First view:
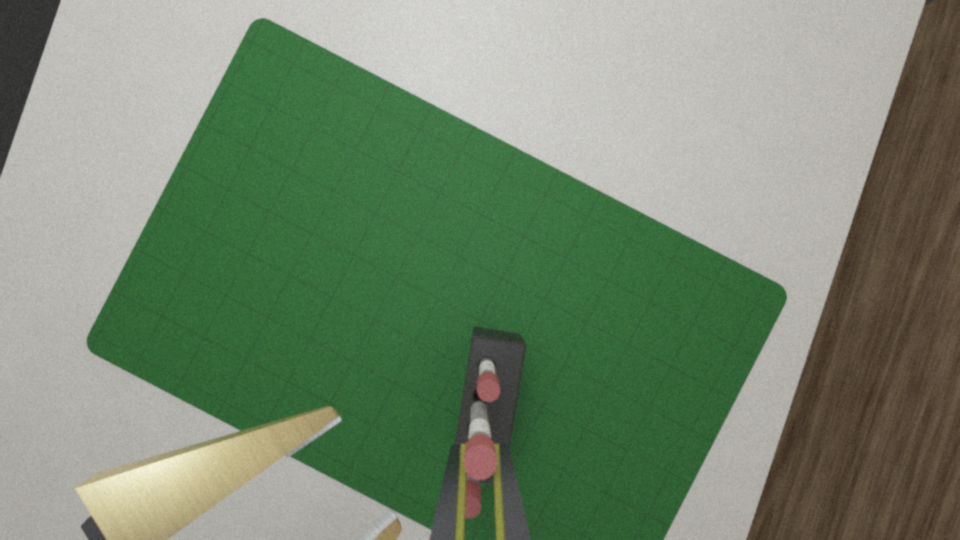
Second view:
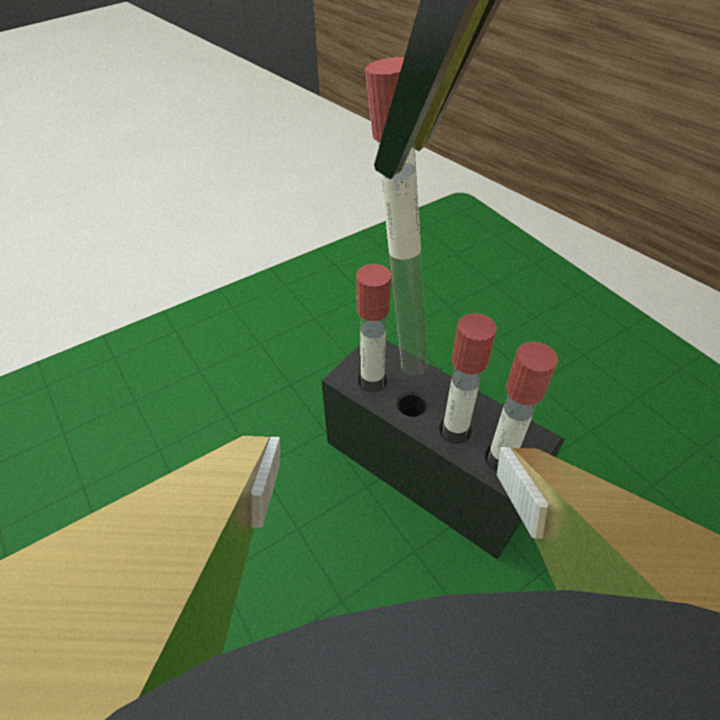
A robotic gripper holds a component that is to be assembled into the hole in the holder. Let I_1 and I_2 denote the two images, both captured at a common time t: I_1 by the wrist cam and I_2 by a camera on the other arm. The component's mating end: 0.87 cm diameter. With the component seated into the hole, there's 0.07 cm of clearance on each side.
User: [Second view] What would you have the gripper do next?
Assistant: Tilt the component's tail end 7° right and 3° closer to the camera, pivoting on its tip. Shift the component 1 mm right and 2 mm farther from the camera. Then slide it straight in.
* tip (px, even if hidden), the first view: [478, 409]
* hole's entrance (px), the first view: [481, 397]
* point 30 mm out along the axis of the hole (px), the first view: [482, 413]
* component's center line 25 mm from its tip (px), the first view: [479, 418]
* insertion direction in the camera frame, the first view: [0.00, 0.00, 1.00]
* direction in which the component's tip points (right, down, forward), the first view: [-0.01, 0.14, 0.99]
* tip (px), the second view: [414, 367]
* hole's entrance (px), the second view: [412, 404]
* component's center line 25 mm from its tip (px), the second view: [409, 309]
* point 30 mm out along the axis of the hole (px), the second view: [417, 349]
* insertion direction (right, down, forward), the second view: [0.01, 0.66, 0.75]
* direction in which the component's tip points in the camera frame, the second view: [0.13, 0.71, 0.69]
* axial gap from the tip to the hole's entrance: 23 mm
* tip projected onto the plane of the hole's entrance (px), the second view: [410, 407]
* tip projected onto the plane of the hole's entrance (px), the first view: [479, 397]
